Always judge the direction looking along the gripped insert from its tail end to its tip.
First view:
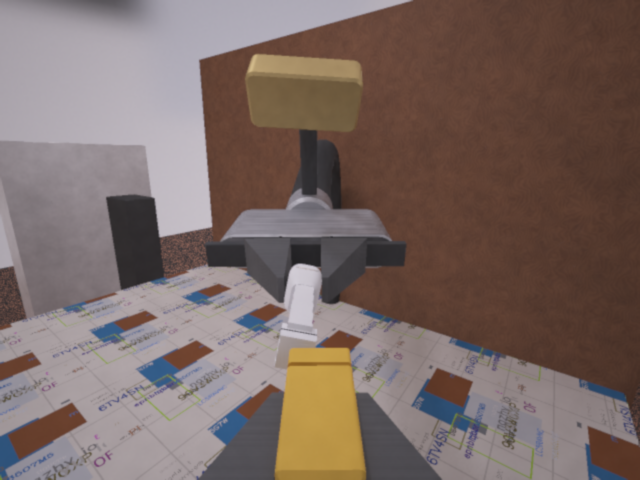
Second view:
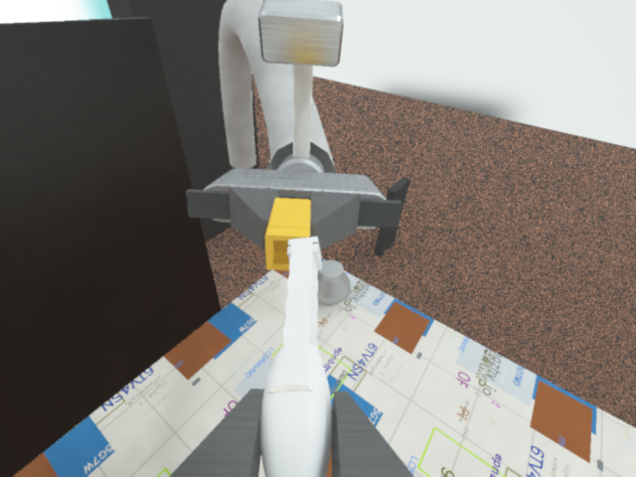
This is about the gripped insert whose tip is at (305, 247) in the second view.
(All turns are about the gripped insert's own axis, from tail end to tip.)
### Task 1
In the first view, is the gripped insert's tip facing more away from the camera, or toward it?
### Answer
toward

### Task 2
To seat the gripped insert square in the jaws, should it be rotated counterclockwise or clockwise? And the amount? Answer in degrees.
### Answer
clockwise, 12°
